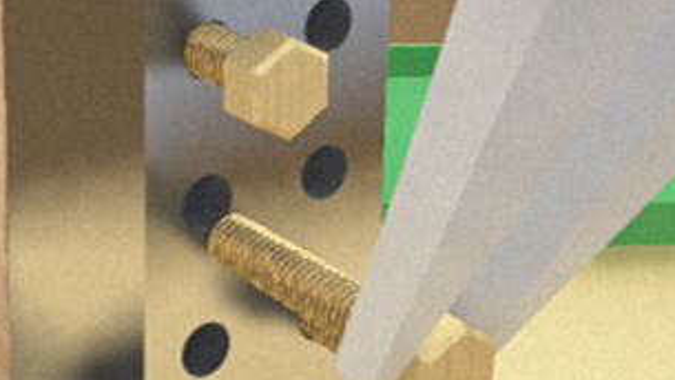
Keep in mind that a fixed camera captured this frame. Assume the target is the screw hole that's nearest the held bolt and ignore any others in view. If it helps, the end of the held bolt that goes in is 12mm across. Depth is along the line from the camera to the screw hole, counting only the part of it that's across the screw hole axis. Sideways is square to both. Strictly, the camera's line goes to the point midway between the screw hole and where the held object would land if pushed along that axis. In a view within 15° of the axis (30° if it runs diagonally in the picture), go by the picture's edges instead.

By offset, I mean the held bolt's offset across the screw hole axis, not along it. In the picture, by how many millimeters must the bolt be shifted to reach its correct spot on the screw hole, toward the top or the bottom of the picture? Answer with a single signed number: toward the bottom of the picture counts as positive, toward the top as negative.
-4 mm

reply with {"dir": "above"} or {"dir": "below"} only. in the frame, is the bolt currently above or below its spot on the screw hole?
{"dir": "below"}

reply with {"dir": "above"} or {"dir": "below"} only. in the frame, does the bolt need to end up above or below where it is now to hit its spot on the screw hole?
{"dir": "above"}

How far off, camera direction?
10 mm too far from the camera.

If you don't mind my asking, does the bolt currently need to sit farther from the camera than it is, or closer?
closer

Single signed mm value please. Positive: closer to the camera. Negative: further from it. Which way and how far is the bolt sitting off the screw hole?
-10
